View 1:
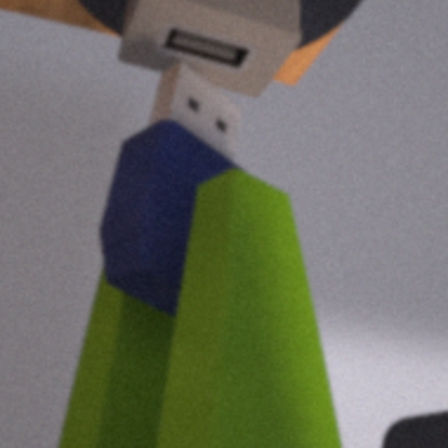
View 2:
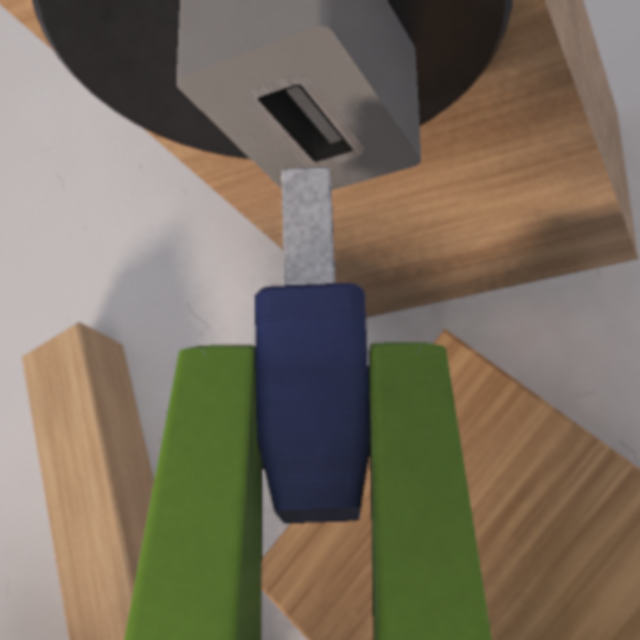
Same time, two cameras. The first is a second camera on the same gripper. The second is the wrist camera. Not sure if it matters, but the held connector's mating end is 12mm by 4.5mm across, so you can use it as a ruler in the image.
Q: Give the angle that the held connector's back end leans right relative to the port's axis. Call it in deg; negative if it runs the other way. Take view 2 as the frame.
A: 1

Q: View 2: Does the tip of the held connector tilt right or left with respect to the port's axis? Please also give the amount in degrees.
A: 1 degree left
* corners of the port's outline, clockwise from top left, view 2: [255, 97], [299, 82], [354, 150], [314, 162]
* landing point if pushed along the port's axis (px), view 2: [308, 126]
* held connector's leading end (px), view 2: [308, 196]
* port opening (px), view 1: [206, 48]
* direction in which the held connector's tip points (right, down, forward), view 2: [-0.04, -0.97, 0.23]
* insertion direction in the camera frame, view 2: [-0.02, -0.95, 0.32]
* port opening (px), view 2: [307, 125]

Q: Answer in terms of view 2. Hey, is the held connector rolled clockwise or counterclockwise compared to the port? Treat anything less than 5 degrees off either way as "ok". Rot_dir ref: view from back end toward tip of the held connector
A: clockwise

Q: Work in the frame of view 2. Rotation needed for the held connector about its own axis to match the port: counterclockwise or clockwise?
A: counterclockwise
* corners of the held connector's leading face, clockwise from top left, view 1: [160, 73], [182, 59], [242, 107], [220, 118]
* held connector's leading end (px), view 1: [202, 90]

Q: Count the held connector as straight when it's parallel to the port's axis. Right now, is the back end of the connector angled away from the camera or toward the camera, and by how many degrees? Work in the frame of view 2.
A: Away from the camera, 6 degrees

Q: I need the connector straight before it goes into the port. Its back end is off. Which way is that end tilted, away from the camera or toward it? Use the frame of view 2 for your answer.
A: Away from the camera.
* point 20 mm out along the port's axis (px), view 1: [197, 162]
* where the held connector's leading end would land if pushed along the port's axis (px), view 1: [205, 48]
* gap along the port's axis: 8 mm
